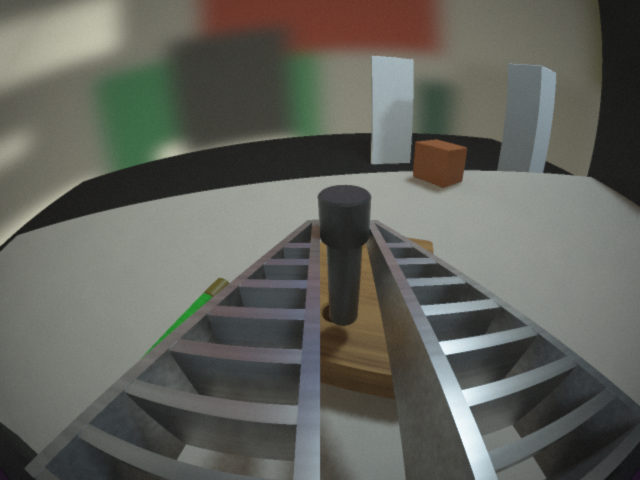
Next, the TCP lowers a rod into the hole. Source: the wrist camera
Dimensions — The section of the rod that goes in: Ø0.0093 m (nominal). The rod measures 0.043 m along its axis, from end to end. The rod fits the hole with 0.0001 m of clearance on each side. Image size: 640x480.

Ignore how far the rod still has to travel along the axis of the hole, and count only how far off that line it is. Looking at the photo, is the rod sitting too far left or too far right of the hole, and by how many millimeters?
Too far right, 3.0 mm
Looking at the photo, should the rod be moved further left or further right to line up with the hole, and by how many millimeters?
Further left, 3.0 mm
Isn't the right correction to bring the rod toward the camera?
No
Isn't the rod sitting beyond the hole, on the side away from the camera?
No
